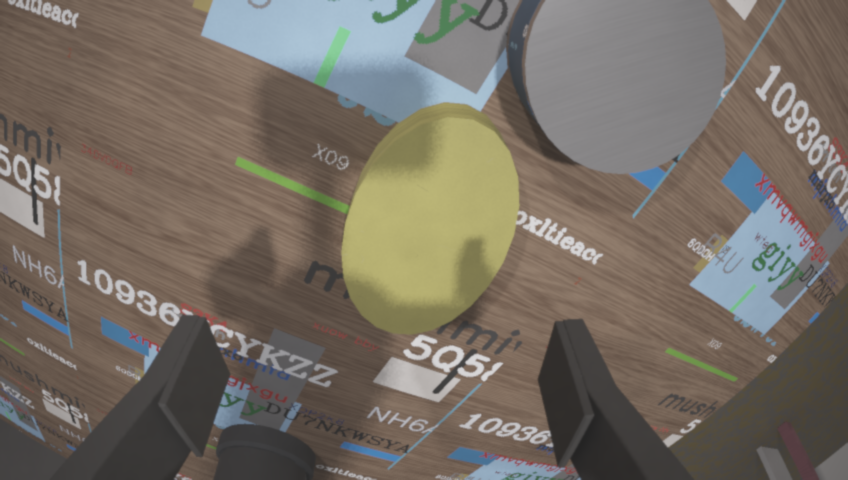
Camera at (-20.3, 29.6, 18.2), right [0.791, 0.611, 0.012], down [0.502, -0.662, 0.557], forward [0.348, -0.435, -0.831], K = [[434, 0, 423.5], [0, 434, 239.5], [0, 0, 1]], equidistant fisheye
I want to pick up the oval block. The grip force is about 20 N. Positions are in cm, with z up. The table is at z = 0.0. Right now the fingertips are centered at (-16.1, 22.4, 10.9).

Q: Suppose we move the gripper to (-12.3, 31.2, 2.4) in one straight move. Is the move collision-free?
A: No.

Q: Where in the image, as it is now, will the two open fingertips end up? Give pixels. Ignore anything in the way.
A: (500, 82) and (694, 102)

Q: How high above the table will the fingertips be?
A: 2.4 cm
